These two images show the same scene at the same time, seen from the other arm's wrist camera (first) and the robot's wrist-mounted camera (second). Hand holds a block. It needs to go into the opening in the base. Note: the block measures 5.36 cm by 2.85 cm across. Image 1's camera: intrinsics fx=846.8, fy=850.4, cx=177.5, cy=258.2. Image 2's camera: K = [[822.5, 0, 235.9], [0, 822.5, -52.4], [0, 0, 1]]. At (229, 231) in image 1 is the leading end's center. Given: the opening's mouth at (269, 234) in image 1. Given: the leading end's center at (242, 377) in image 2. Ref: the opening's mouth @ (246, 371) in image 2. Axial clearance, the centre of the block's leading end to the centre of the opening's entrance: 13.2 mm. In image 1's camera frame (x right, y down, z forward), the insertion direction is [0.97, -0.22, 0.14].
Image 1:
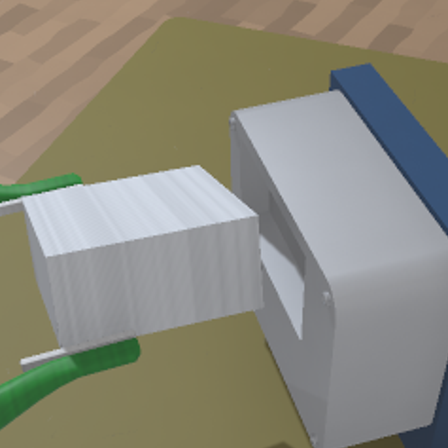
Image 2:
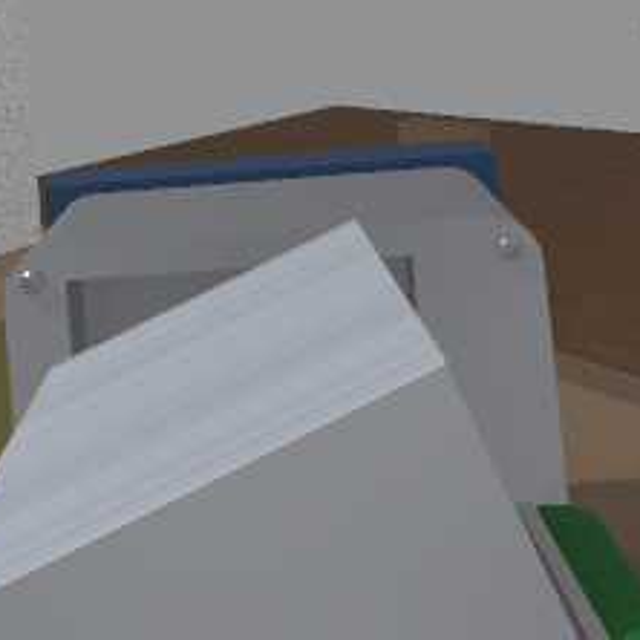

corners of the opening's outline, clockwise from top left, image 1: (239, 134), (305, 257), (300, 341), (240, 216)
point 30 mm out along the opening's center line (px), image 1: (177, 255)
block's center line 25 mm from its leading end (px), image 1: (151, 246)
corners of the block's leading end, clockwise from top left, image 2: (51, 367), (355, 218), (434, 386), (126, 541)
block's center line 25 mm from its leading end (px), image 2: (243, 456)
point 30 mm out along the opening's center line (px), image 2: (238, 477)
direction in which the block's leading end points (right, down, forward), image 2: [0.00, 0.11, 0.99]
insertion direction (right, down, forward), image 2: [0.05, 0.03, 1.00]
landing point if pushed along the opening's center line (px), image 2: (245, 339)
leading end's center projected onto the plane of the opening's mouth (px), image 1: (269, 222)

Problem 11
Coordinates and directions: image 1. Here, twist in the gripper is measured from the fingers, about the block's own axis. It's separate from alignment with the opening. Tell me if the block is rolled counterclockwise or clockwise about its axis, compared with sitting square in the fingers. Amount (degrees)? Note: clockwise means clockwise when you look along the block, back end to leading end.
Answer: 25 degrees counterclockwise

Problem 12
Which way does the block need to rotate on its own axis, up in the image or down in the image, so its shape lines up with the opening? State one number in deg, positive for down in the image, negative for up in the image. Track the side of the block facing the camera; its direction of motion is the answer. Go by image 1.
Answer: 20

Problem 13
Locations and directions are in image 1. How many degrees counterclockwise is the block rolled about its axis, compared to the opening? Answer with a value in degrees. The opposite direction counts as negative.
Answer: 20

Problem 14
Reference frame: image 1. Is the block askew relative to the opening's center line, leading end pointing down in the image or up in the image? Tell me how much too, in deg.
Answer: 1 degree down

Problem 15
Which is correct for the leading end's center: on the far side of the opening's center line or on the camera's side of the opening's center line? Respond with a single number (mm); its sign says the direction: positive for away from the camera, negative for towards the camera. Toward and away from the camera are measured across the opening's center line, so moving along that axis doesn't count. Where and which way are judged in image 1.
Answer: -4.1

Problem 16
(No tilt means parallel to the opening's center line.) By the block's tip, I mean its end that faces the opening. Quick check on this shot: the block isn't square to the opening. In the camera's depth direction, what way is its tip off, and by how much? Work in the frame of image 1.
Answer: Away from the camera, 5°

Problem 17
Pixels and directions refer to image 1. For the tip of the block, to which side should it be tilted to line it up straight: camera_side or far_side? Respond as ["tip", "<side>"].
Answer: ["tip", "camera_side"]

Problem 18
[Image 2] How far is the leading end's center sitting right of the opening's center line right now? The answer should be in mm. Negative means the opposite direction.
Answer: -0.5
